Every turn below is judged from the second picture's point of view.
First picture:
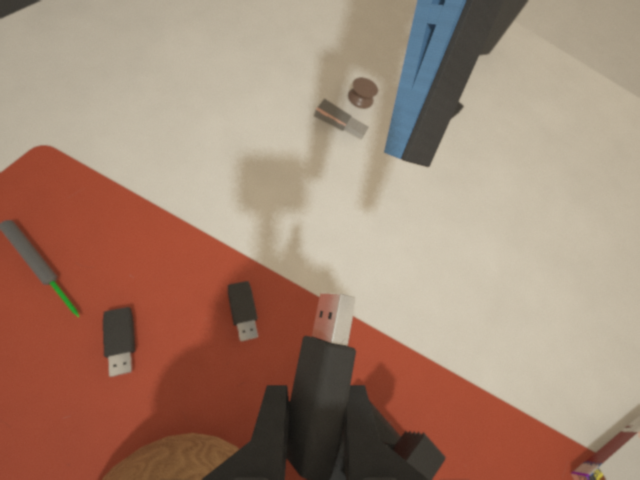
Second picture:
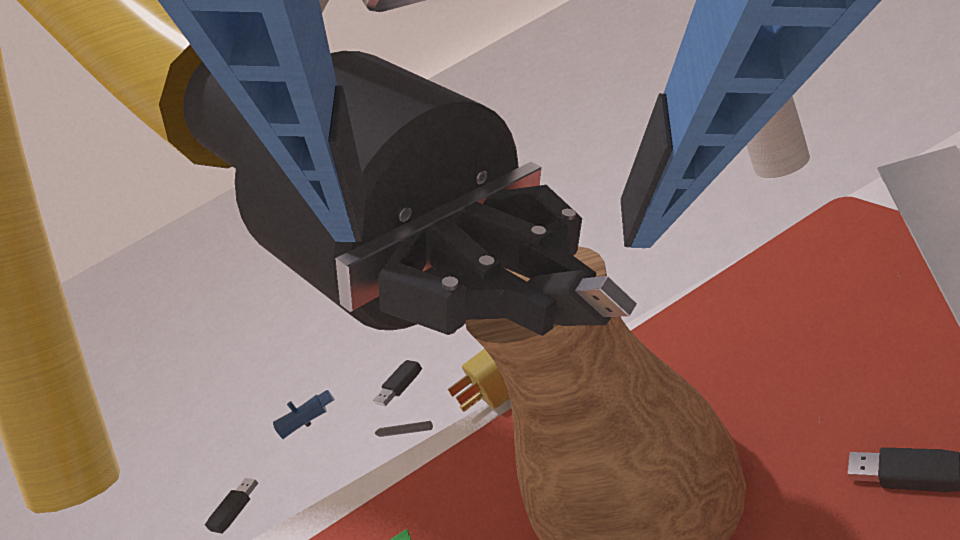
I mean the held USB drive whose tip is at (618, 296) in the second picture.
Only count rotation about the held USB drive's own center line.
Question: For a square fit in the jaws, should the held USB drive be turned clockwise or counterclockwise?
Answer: clockwise
